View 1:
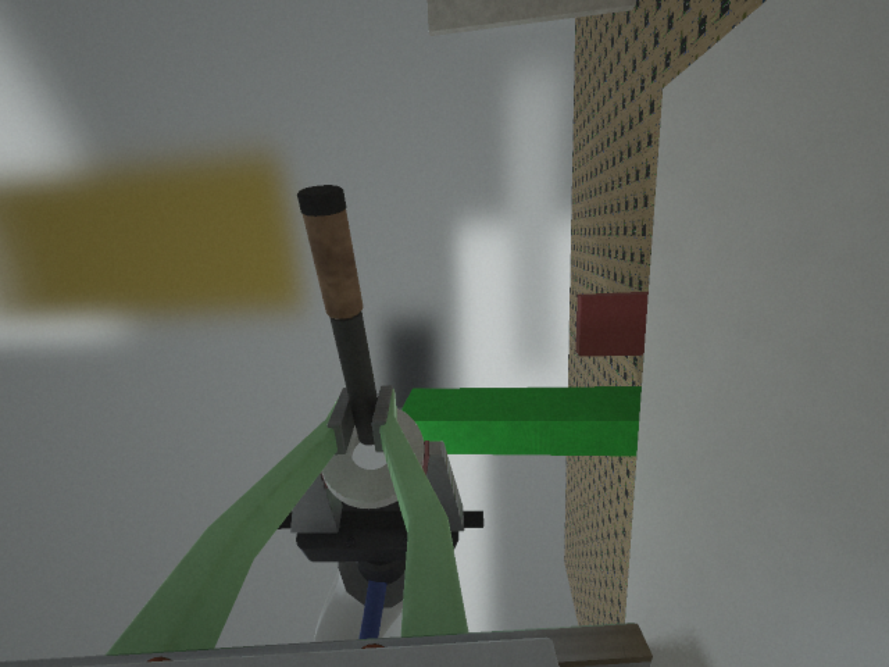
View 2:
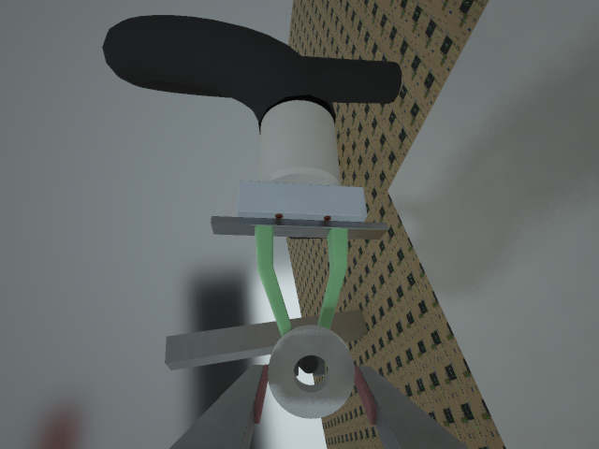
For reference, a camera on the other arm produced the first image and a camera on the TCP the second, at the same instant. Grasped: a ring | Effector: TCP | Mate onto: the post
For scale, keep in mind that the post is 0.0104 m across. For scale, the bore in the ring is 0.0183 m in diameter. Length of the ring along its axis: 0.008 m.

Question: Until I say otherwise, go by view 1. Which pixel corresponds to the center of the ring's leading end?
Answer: [372, 448]

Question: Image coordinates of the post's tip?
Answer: [371, 436]

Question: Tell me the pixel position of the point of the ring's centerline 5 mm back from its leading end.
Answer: [373, 453]

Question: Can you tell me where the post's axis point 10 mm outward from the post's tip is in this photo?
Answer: [374, 453]

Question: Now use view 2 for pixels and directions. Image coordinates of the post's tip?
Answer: [309, 363]

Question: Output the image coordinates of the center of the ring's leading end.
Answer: [310, 367]

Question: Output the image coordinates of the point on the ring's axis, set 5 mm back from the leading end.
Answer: [311, 371]

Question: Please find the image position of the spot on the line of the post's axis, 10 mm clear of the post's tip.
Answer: [312, 366]

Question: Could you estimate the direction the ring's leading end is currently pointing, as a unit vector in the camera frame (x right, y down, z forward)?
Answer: [-0.01, 0.04, 1.00]

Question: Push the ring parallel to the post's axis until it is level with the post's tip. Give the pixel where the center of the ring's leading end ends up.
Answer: [308, 365]

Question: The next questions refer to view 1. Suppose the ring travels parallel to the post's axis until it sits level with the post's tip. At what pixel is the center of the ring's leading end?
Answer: [369, 435]

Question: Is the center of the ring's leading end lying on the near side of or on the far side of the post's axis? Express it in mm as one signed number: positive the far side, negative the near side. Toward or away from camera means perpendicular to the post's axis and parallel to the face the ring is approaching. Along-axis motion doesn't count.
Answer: 1

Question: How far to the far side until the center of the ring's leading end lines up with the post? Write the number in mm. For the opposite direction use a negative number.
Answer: -1

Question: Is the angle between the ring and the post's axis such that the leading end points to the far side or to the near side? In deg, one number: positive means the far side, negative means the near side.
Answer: -17
